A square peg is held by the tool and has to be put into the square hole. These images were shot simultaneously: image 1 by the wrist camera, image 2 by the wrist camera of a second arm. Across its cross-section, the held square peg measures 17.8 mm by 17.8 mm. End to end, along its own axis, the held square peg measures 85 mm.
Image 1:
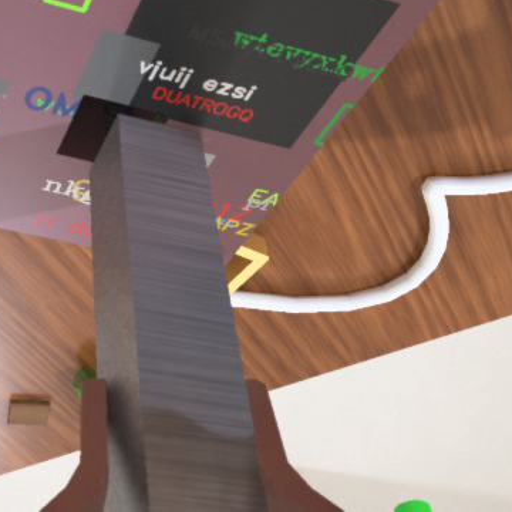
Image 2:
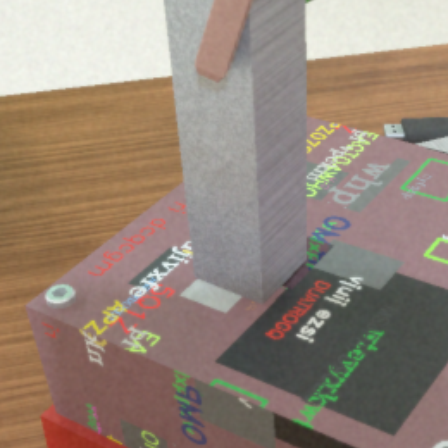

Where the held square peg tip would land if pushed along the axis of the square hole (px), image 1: (143, 150)
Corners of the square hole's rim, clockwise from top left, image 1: (83, 94), (170, 115), (137, 172), (55, 153)
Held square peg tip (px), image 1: (143, 152)

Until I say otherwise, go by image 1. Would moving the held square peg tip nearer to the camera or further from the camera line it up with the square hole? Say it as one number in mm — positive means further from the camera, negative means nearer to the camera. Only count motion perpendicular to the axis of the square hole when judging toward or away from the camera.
-5.0

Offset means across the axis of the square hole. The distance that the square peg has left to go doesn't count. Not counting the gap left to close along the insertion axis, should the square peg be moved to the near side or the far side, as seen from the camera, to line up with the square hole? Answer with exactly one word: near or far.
near
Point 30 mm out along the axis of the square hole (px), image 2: (272, 133)
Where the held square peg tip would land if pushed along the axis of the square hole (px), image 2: (251, 270)

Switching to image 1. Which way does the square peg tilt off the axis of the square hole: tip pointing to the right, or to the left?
Left

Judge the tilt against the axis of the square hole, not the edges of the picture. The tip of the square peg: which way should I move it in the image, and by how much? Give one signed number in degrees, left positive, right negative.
-1.7°
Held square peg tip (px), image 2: (251, 268)
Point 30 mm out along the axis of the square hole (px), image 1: (115, 257)

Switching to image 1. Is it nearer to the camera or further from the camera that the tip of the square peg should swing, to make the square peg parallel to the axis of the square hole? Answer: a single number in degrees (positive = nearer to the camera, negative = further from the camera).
1.4

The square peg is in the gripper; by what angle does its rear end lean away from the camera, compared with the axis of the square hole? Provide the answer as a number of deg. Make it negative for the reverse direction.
-1.4

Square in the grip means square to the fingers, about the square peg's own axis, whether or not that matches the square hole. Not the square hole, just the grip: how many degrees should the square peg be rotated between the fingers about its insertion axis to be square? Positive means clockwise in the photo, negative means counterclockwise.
-19.0°

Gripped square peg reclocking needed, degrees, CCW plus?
+19.0°
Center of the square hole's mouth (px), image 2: (278, 254)
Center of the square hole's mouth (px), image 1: (111, 135)

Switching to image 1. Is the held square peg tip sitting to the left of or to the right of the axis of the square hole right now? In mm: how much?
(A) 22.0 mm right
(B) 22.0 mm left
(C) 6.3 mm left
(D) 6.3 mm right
D

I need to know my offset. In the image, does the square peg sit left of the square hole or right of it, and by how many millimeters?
Right of it, 6.3 mm
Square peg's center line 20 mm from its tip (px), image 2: (246, 191)
